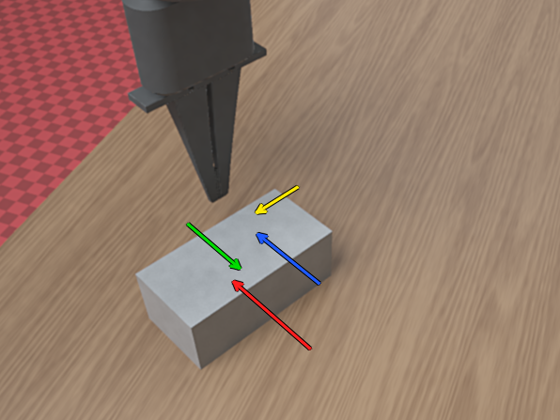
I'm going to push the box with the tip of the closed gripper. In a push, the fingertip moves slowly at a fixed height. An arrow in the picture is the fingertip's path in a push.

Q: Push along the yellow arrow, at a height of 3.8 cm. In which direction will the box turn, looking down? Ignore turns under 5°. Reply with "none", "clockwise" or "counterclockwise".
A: counterclockwise
